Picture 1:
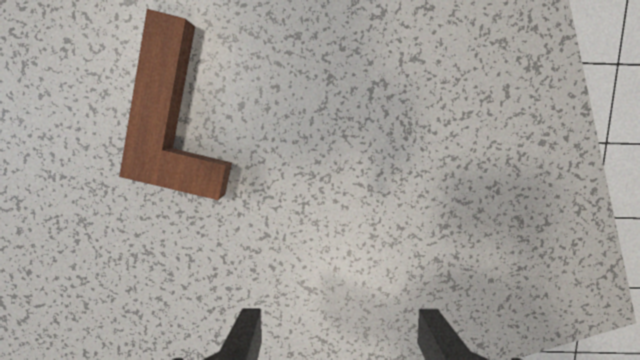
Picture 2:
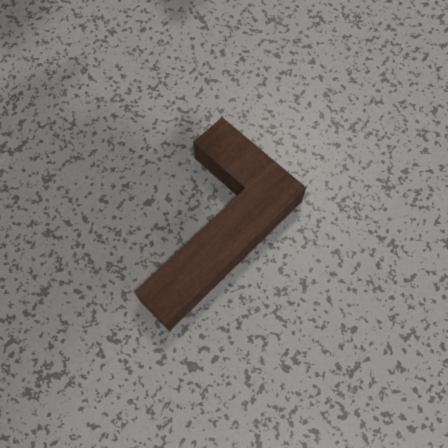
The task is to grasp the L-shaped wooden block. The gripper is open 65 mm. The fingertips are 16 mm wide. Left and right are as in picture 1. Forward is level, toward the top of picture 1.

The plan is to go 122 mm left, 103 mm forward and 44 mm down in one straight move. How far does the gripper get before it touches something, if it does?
All the way
